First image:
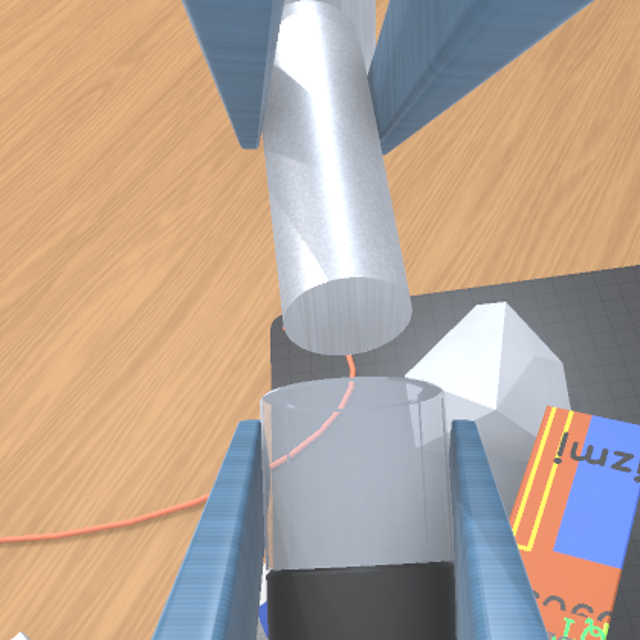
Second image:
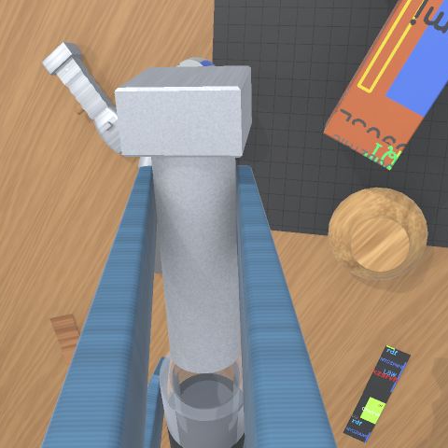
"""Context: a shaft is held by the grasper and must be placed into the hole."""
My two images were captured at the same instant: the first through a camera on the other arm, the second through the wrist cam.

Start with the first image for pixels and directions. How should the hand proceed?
Tilt the shaft's tail end 5° to the right and 20° nearer to the camera, pivoting on its tip. Move the shaft 0.9 mm nearer to the camera. Then guide it straight in.
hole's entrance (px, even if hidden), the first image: [352, 395]
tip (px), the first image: [348, 318]
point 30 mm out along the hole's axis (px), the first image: [340, 149]
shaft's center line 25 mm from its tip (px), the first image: [324, 163]
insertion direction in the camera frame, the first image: [0.05, 0.99, -0.12]
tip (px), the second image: [205, 348]
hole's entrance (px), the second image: [205, 373]
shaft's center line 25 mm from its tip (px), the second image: [199, 246]
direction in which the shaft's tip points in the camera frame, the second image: [0.04, 0.91, 0.40]
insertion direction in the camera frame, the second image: [0.00, 0.72, 0.69]
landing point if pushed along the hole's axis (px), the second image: [206, 369]
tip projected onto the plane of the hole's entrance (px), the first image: [352, 397]
